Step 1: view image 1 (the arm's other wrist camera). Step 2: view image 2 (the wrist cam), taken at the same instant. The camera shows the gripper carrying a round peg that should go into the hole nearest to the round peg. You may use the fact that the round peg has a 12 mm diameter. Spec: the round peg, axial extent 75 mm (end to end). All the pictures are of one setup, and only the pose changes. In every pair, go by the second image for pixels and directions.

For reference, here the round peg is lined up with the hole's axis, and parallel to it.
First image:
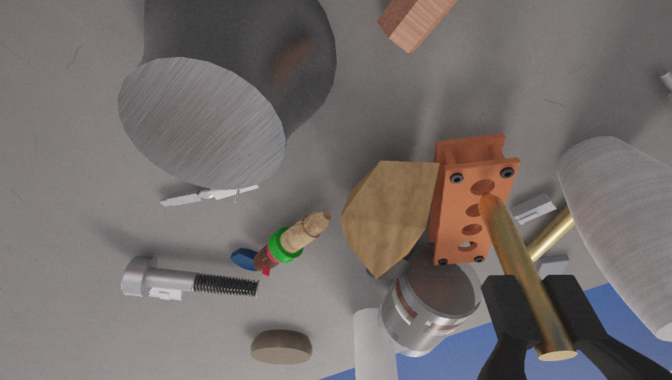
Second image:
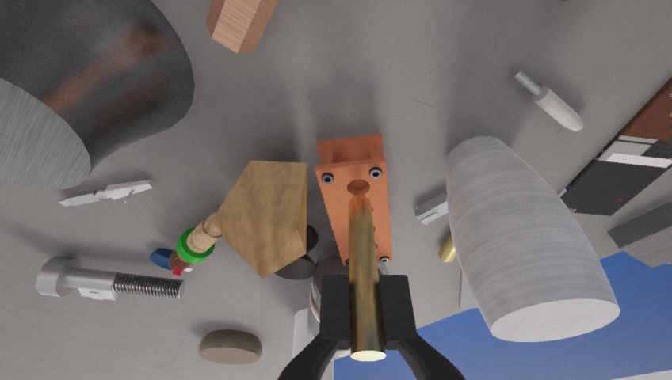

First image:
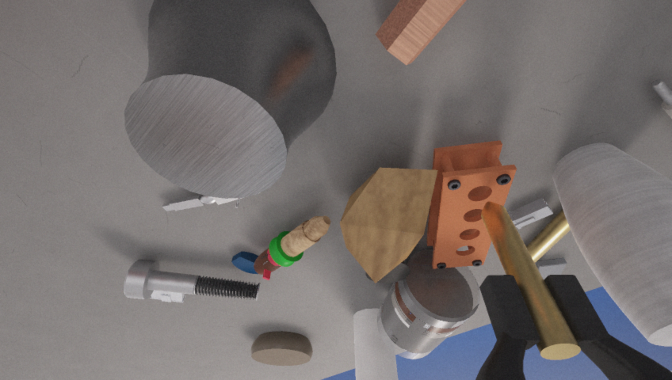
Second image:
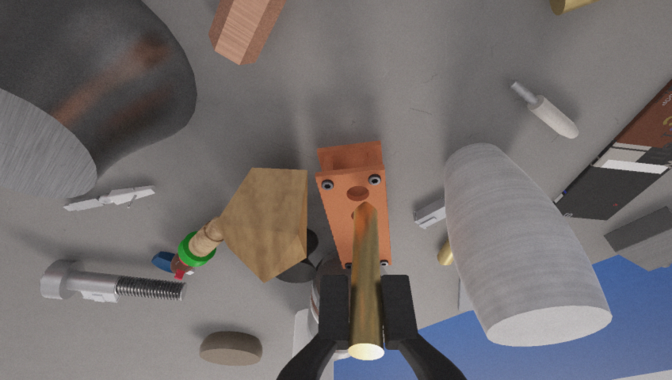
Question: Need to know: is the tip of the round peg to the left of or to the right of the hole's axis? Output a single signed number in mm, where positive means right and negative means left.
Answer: 4

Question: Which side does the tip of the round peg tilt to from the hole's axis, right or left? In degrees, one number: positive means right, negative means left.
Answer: 3

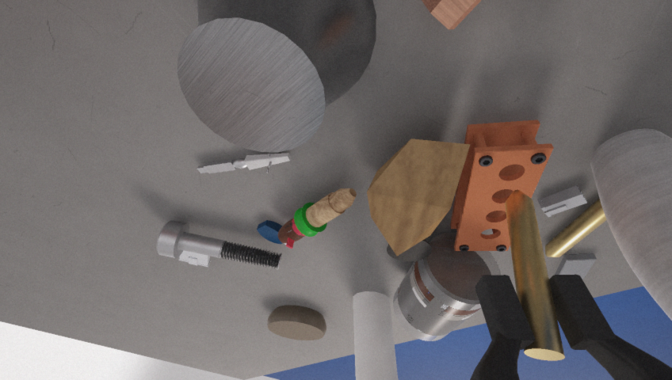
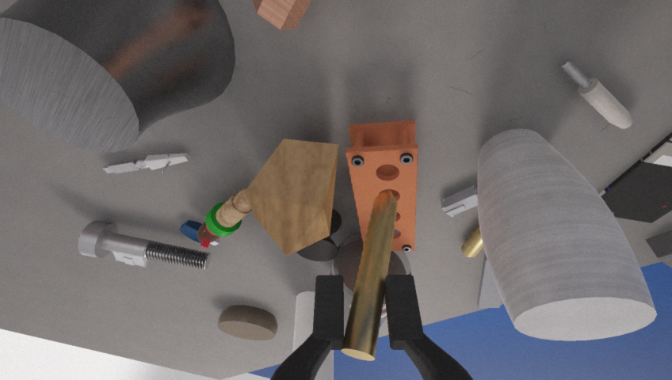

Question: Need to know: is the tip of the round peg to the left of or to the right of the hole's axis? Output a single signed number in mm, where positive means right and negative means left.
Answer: 0

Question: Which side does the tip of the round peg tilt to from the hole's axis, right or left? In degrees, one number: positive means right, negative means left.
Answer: 8
